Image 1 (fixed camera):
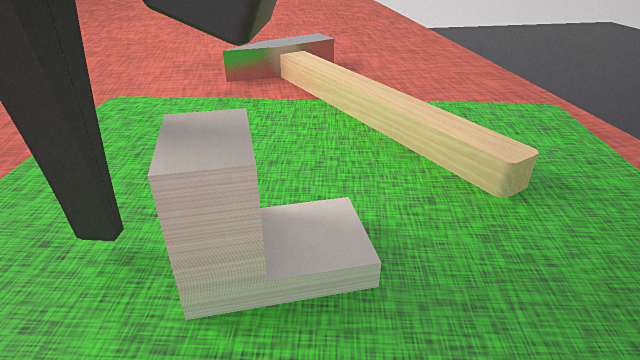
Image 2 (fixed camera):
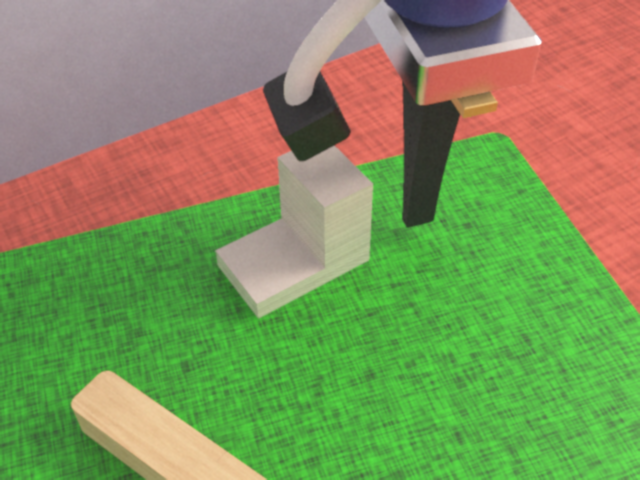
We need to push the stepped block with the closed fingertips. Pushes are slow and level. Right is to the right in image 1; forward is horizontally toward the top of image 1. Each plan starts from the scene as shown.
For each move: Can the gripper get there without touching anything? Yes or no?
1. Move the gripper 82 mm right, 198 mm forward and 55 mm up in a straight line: Yes
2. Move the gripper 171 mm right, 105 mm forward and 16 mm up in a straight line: No
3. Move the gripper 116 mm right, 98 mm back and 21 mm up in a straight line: No
